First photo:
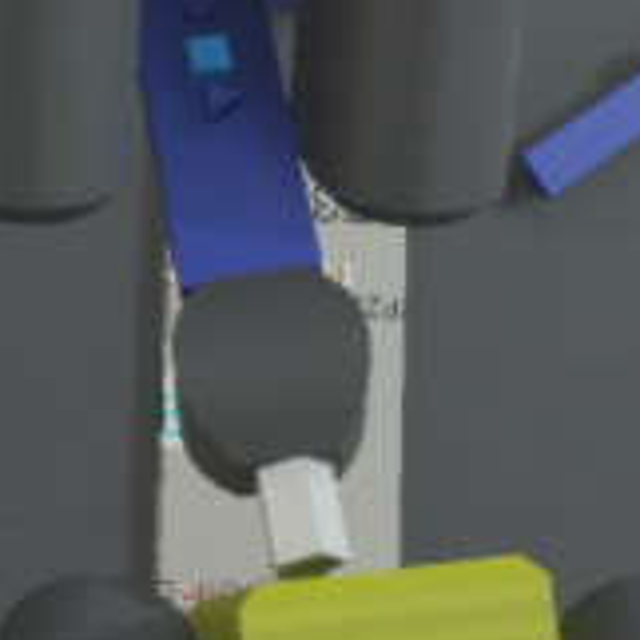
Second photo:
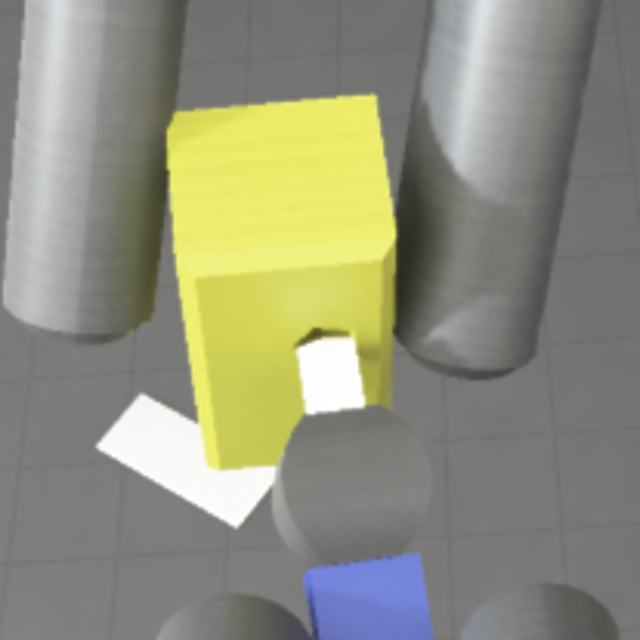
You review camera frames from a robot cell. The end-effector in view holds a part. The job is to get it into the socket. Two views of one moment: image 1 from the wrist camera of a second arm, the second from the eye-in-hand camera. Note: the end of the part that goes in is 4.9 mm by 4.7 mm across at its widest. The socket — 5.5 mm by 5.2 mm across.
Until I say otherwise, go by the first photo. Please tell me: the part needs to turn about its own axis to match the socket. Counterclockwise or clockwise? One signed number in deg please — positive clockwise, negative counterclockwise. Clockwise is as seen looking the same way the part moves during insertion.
-5
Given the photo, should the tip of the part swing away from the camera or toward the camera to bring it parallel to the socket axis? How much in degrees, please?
17 degrees away
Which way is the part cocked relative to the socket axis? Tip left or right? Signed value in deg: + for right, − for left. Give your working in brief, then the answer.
Tip at [309, 567]
30 mm back along its center line: [222, 143]
If it were straight, that would be at [257, 88]
The difference has a component of 41.0 px left
At about 15.46 px/mm, that's 41.0 / 15.46 = 2.7 mm
Its back end leans asin(2.7 / 30) = 5° that way, so its tip points right
Answer: 5
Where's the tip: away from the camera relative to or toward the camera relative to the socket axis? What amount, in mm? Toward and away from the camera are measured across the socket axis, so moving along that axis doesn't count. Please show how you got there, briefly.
The first photo: tip at [309, 567], socket at [309, 582]
The second photo: tip at [327, 344], socket at [325, 345]
Let g be the gap along the axis, d the offset away from the first photo's camera, and s the offset to the right in the first photo
s ≈ 0.1 mm
In the first photo it looks 0.9 mm out along the axis: 1.0 g - 0.02 d = 0.9
In the second photo it looks 0.0 mm out along the axis: 0.85 g + 0.51 d - 0.1 s = 0.0
Solving: g = 0.9 mm, d = -1.4 mm
Answer: 1.4 mm toward
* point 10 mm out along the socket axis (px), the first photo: [291, 420]
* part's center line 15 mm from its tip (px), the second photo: [354, 517]
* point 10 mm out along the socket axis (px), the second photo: [337, 446]
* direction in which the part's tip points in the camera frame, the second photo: [-0.16, -0.95, 0.26]
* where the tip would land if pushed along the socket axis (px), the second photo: [326, 336]
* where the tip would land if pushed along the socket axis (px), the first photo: [311, 581]
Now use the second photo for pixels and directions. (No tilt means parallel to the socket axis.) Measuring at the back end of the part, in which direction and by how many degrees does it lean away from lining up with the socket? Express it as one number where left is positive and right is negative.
-2°
